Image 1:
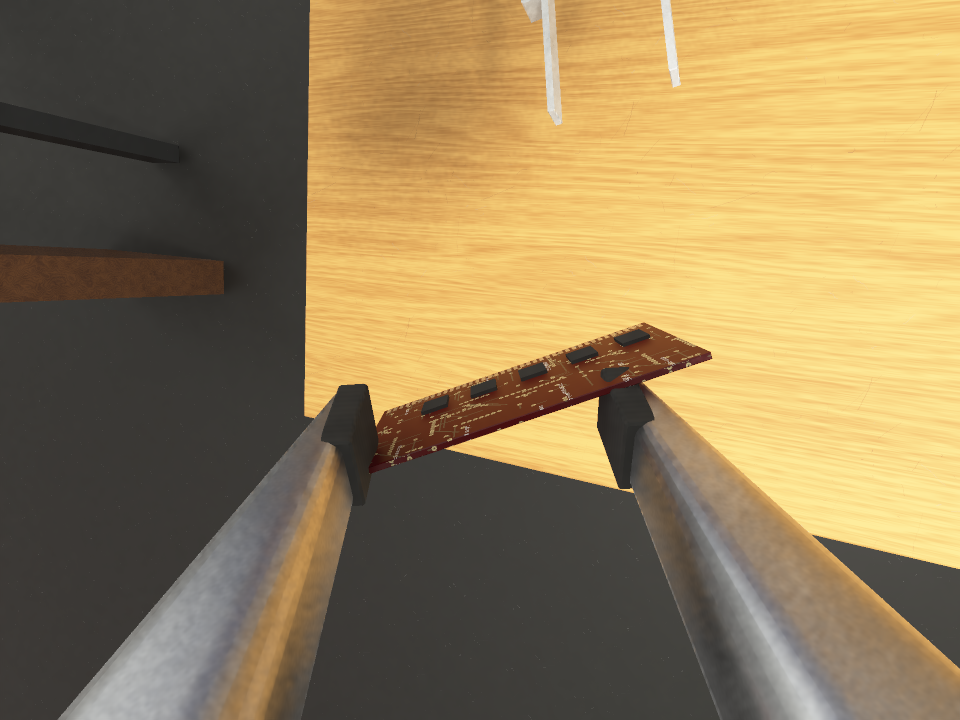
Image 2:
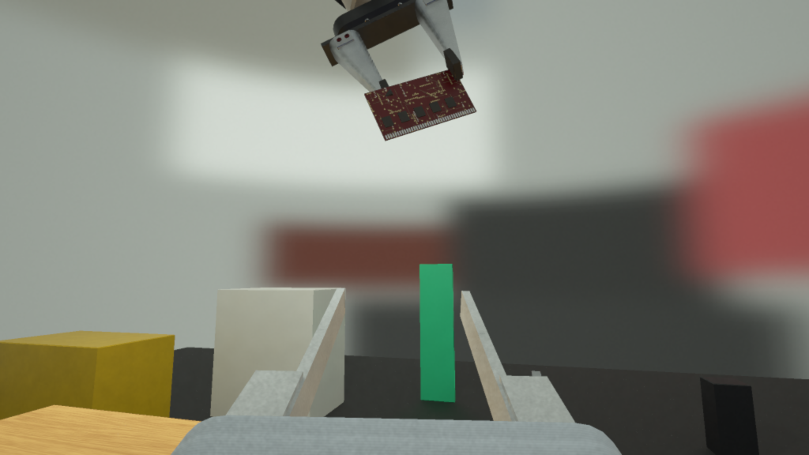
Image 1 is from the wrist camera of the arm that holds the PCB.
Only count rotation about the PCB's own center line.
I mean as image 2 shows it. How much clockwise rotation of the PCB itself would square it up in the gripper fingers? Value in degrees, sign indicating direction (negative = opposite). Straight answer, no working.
-16
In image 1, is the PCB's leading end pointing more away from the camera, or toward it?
away
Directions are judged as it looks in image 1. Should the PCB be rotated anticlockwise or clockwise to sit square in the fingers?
clockwise
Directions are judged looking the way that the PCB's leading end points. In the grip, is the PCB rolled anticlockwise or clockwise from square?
anticlockwise
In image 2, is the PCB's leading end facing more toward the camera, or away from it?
toward
